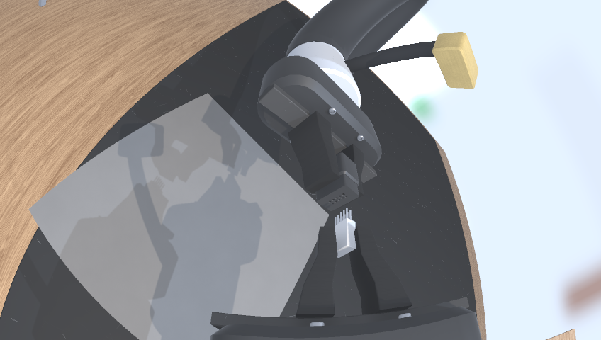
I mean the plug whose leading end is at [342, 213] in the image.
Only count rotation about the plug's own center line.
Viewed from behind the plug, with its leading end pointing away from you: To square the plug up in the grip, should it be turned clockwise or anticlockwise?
anticlockwise
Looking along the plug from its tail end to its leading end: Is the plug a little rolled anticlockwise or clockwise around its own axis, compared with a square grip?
clockwise
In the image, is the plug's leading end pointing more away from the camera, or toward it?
away
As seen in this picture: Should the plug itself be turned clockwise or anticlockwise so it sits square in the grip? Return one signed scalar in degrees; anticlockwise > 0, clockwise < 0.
29
